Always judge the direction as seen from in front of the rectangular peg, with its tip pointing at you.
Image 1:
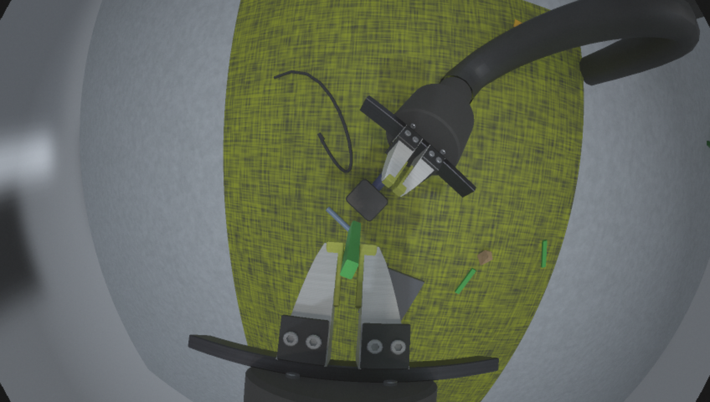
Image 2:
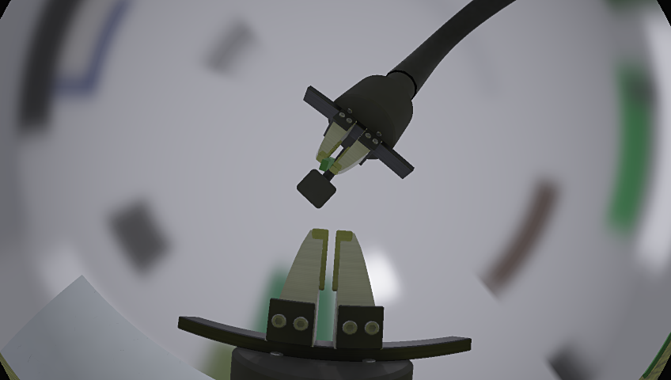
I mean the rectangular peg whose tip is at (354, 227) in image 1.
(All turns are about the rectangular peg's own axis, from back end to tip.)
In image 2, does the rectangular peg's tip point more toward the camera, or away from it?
toward

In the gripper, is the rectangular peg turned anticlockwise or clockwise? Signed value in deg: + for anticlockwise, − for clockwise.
18

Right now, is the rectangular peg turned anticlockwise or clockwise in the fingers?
anticlockwise
